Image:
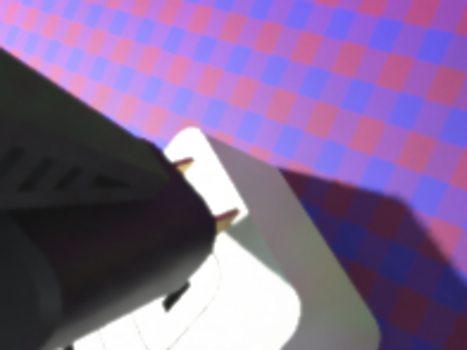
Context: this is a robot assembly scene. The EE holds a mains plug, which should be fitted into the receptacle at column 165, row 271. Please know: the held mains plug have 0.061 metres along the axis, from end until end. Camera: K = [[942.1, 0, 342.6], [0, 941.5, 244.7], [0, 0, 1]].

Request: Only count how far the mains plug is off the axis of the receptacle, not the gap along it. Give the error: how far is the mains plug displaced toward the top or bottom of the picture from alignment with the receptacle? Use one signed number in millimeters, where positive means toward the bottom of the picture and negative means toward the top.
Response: -16.5 mm
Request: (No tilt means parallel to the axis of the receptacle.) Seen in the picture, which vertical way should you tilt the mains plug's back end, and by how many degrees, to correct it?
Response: Up, 23°
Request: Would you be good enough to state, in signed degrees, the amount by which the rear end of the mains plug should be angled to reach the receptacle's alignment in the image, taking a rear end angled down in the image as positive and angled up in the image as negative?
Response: -23°
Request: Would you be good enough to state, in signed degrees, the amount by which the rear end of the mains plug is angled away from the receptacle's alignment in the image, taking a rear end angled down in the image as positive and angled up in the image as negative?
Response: +23°
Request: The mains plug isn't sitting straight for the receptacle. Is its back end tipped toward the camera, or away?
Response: Toward
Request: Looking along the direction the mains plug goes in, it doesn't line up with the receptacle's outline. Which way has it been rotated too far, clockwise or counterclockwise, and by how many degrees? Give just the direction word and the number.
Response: clockwise 6
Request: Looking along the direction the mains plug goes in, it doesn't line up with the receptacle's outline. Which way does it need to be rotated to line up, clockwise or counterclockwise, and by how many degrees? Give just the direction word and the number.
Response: counterclockwise 6
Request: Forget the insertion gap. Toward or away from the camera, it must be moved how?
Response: Away from the camera
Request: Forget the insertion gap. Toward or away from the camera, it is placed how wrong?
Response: Too much toward the camera
